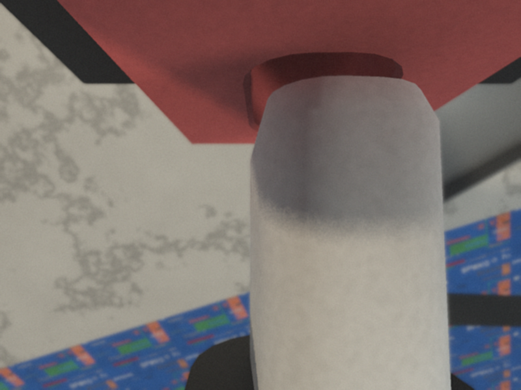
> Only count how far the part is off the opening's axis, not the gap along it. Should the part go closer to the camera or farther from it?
Farther

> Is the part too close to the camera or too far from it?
Too close

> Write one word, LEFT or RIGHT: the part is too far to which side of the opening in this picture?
RIGHT

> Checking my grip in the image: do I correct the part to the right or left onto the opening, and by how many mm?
Left, 1.3 mm
